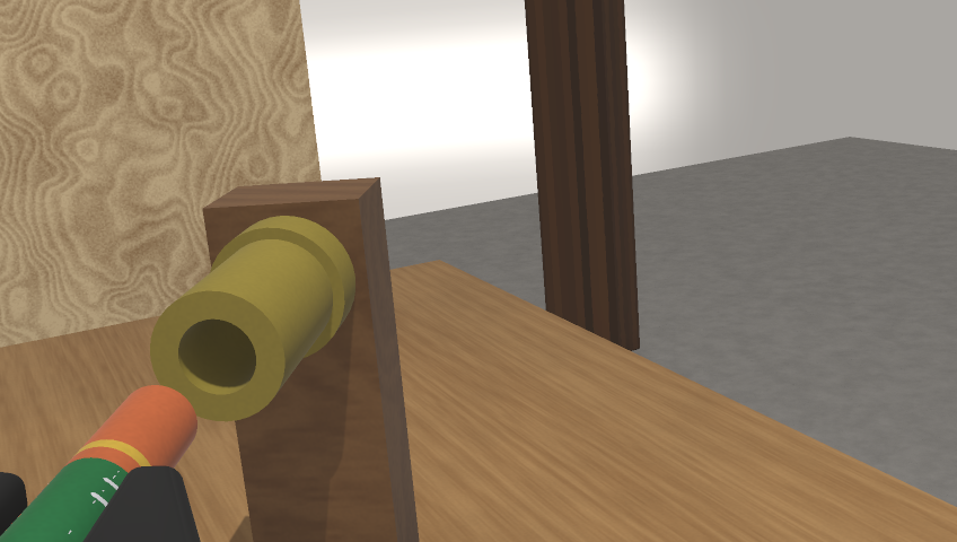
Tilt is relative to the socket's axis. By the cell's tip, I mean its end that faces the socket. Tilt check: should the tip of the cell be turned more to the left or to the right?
right
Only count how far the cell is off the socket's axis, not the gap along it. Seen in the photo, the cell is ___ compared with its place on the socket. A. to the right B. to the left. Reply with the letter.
B
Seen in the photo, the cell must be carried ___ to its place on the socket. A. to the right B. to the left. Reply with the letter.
A
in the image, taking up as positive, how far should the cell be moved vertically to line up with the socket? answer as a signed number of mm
+4.1 mm
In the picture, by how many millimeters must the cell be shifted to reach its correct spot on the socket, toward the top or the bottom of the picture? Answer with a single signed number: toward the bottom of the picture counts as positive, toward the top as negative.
-4.1 mm
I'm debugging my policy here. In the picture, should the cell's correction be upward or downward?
Upward
